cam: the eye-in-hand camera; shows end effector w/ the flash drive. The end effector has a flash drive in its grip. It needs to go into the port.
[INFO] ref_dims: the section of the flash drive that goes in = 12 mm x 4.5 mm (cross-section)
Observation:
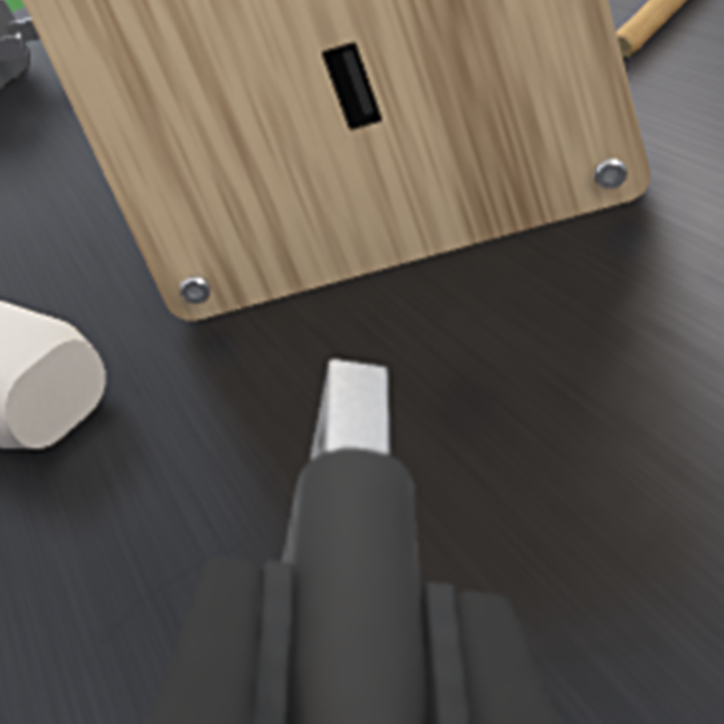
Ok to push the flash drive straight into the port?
No. Roll the flash drive 28 deg anticlockwise, as seen from its tail end. Then guide it straight in.

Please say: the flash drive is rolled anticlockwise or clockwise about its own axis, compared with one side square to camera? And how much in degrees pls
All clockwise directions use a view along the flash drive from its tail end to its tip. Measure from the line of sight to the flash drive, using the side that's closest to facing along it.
clockwise, 9 deg
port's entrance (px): [352, 86]
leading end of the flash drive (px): [346, 422]
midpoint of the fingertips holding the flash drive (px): [341, 656]
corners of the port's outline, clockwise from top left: [320, 51], [355, 40], [383, 121], [349, 131]
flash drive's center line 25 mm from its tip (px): [340, 702]
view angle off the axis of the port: 23 deg
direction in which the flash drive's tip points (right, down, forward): [0.02, -0.41, 0.91]
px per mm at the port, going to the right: 7.3
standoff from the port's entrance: 70 mm
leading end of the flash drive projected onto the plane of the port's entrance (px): [352, 87]
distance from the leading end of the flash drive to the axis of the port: 0 mm
